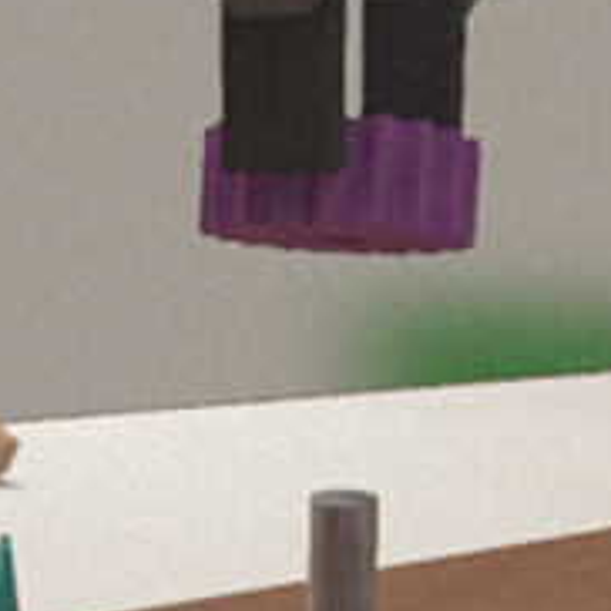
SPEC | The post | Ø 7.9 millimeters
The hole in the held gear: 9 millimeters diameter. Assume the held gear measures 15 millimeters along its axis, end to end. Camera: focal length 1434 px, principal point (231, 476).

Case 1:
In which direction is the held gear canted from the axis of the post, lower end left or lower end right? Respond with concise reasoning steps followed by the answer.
Lower end at (335, 240)
10 mm back along its center line: (339, 173)
If it were straight, that would be at (336, 172)
The difference has a component of 3.0 px right
At about 6.67 px/mm, that's 3.0 / 6.67 = 0.4 mm
Its tail end leans asin(0.4 / 10) = 2° that way, so its lower end points left
Final answer: left
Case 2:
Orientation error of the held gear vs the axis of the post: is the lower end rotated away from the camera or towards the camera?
towards
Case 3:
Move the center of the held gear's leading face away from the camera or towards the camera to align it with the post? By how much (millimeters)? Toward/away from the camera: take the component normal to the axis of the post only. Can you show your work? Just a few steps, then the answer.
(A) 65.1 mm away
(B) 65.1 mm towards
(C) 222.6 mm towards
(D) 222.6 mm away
Lower end at (335, 240), post at (344, 497)
Gap along the axis ≈ 23.4 mm
Pushed straight on, it lands at (332, 392)
Its miss has a component of 101.5 px away from the camera
Scale that way ≈ 1.56 px/mm
Offset = 101.5 / 1.56 = 65.1 mm
Final answer: B
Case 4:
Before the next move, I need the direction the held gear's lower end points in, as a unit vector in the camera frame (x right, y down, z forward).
[-0.06, 1.00, 0.05]
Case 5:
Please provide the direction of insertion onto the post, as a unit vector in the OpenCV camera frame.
[0.00, 0.97, 0.24]
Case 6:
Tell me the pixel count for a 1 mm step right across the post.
9.0
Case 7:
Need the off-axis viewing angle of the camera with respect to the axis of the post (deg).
76°
